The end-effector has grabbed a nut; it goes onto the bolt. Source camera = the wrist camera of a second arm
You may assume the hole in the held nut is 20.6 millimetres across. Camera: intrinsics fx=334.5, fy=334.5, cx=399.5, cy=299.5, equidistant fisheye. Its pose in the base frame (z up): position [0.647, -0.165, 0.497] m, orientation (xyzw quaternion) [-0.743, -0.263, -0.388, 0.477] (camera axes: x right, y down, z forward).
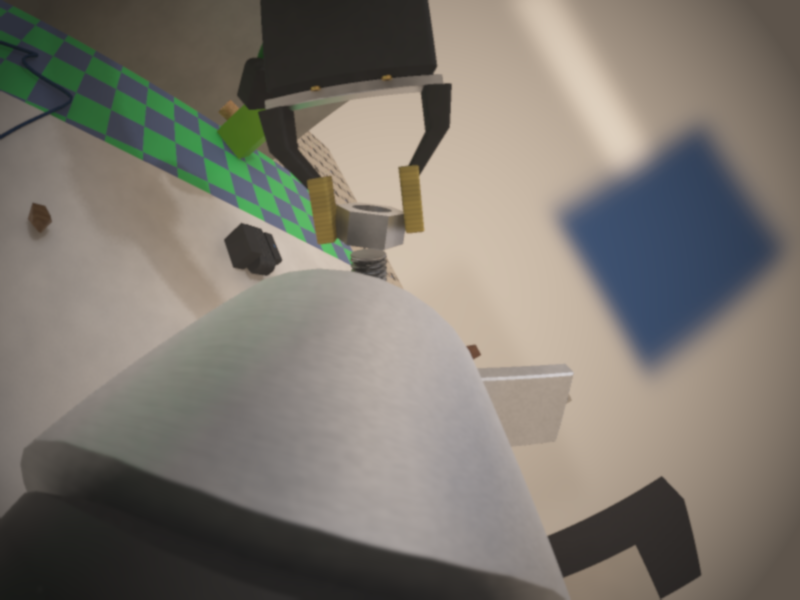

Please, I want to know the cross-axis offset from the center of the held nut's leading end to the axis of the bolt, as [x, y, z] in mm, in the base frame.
[0.1, -2.7, 0.1]
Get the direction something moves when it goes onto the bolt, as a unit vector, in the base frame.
[0.83, 0.00, -0.56]
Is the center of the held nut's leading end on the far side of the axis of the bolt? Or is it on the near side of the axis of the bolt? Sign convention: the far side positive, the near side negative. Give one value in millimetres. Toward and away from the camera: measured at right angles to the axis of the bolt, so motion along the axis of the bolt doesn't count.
3
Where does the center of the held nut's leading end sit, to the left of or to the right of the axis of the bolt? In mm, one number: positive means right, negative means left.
0
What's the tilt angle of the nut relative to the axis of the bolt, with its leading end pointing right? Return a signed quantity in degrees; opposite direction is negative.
-8
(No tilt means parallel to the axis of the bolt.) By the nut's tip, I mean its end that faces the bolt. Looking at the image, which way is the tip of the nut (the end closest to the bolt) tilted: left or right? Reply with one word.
left
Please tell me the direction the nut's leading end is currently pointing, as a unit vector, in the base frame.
[0.74, 0.00, -0.67]
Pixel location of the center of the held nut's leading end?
x=368, y=240
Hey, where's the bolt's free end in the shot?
x=368, y=253
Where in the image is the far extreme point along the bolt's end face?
x=368, y=248
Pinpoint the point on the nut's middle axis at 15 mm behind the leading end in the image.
x=371, y=212
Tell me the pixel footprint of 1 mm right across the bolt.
1.9
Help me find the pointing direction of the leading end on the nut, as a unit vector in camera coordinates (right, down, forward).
[-0.14, 0.90, 0.41]
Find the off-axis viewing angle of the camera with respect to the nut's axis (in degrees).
75 degrees
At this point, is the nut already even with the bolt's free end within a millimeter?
no
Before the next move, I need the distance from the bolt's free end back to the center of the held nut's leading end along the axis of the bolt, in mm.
6 mm
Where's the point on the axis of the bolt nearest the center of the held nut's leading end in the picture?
x=367, y=241
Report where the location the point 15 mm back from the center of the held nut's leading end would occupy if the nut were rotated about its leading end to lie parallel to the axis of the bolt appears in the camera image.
x=367, y=211
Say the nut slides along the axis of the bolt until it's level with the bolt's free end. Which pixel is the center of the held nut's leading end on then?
x=368, y=251
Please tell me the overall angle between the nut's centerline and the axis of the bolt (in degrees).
8 degrees
